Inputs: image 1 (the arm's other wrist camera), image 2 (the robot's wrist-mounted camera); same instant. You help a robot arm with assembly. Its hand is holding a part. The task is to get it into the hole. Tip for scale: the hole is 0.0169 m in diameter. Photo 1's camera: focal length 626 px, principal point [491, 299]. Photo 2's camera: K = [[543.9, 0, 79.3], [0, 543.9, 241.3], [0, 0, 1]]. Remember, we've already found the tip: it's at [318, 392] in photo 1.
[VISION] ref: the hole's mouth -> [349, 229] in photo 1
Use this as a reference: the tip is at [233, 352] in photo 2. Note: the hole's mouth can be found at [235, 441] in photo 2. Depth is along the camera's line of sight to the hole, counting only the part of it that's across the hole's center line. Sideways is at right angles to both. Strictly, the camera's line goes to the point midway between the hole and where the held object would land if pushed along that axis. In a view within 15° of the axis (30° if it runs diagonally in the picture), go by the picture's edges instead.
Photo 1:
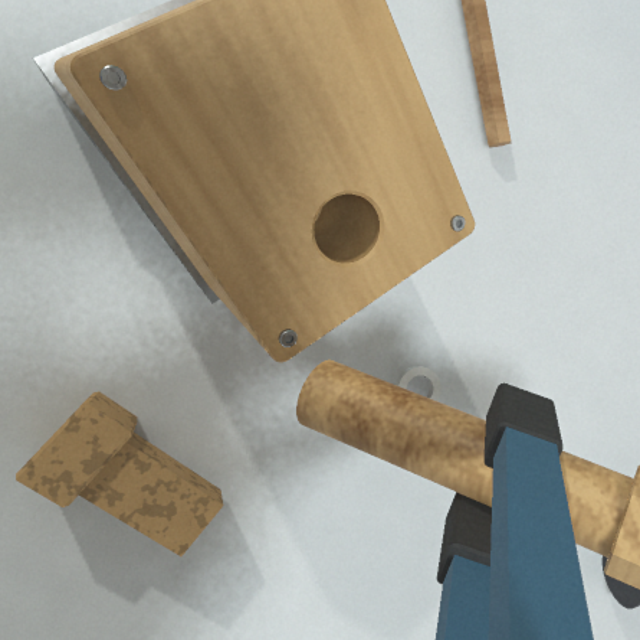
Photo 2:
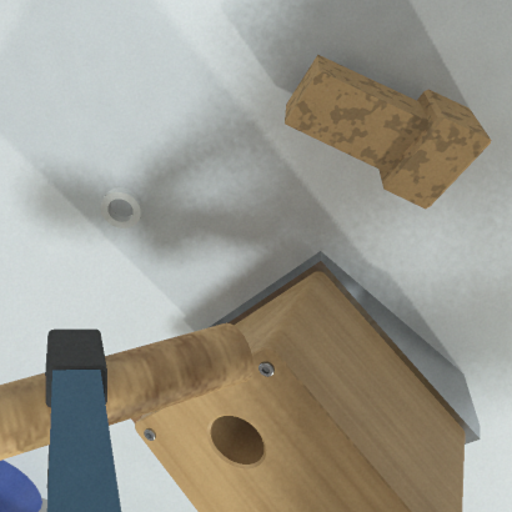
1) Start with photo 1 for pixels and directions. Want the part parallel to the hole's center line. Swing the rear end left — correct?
Yes
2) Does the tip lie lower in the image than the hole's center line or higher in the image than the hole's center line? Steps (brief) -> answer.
Tip at [318, 392], hole at [349, 229]
Gap along the axis ≈ 11.2 mm
Pushed straight in, it lands at [301, 374]
Its miss has a component of 132.6 px toward the bottom of the picture
Scale that way ≈ 3.88 px/mm
Offset = 132.6 / 3.88 = 34.2 mm
Final answer: Lower
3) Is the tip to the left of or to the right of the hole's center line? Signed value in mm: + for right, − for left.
-15.4
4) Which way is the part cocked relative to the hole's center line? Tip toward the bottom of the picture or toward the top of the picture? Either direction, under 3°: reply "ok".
Up
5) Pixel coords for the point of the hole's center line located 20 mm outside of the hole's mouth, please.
[387, 248]
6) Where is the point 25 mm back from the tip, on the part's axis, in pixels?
[412, 431]
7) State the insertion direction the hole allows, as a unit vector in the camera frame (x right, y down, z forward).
[-0.58, -0.28, 0.76]
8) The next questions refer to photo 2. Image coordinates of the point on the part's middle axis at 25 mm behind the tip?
[151, 377]
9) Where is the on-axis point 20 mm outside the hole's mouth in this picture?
[210, 482]
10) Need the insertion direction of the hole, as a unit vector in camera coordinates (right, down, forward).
[0.57, -0.29, 0.77]
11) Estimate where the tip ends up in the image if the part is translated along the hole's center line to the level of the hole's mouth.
[247, 334]
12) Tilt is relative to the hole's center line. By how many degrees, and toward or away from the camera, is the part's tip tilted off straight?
17 degrees, toward the camera.
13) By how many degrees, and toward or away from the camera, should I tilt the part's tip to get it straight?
17 degrees, away from the camera.
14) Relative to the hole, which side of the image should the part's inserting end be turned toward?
Left
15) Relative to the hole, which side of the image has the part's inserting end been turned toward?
Right
